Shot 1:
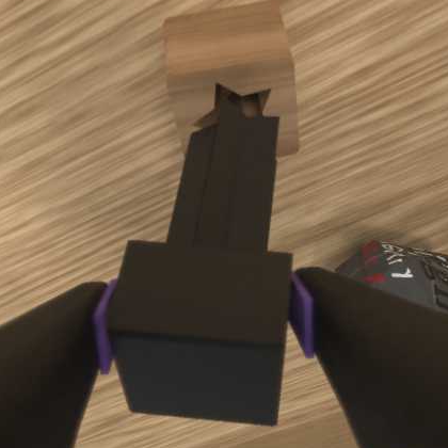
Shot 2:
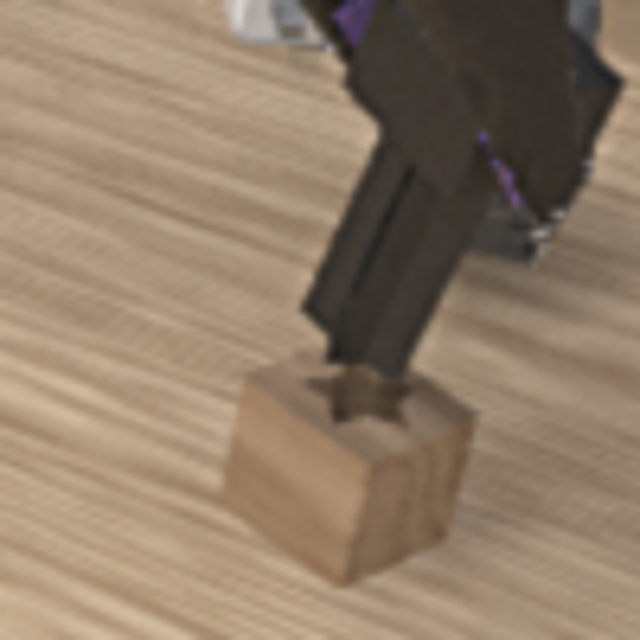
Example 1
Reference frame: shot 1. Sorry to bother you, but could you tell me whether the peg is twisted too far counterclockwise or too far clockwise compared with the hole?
Clockwise
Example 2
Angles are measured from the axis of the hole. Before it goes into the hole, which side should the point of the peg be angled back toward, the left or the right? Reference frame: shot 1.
It should be angled back toward the left.
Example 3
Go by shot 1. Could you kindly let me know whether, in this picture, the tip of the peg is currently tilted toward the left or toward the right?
The tip is tilted toward the right.
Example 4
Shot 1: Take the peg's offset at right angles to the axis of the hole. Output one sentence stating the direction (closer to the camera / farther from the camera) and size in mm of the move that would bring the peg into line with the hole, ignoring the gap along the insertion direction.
Move it 4.8 mm farther from the camera.
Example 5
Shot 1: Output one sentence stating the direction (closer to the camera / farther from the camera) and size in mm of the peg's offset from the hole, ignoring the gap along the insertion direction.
The peg is 4.8 mm closer to the camera.
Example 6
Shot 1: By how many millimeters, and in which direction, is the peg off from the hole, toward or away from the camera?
4.8 mm toward the camera
